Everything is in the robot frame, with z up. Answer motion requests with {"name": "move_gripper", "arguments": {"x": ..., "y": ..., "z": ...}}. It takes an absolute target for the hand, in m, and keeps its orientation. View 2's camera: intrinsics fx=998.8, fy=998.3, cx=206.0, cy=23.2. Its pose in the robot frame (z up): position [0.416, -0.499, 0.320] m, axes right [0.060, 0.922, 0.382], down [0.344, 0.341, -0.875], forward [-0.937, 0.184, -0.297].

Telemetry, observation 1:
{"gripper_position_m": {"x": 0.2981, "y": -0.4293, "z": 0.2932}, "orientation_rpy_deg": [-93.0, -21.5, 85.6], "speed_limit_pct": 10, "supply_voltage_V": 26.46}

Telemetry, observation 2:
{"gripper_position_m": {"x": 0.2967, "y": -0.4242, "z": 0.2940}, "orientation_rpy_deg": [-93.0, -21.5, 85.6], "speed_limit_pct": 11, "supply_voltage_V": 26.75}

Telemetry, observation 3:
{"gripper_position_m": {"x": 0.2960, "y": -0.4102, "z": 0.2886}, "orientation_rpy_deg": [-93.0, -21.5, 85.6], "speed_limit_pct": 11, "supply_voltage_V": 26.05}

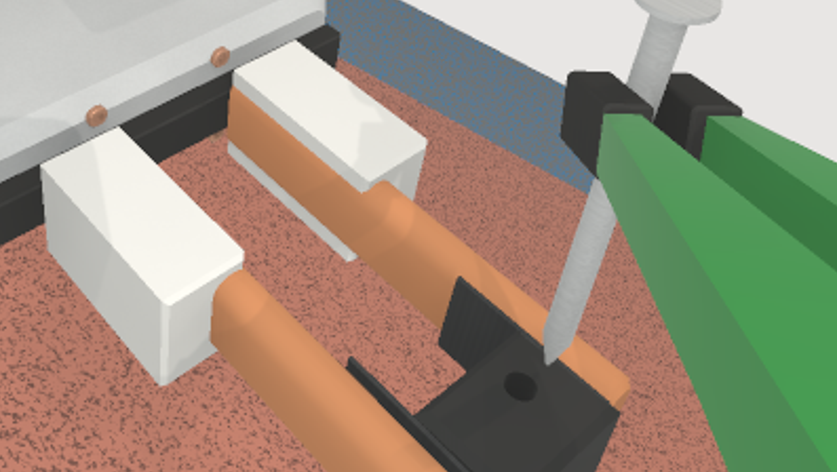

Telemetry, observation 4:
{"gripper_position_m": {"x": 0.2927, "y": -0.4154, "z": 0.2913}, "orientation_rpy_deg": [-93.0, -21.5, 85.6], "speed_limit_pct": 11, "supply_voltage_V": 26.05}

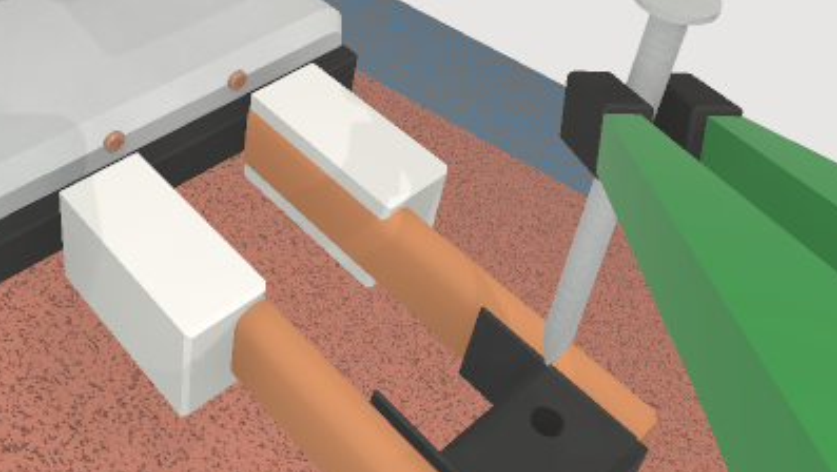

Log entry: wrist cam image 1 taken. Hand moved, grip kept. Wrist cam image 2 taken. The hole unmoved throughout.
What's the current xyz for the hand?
{"x": 0.2927, "y": -0.4154, "z": 0.2913}
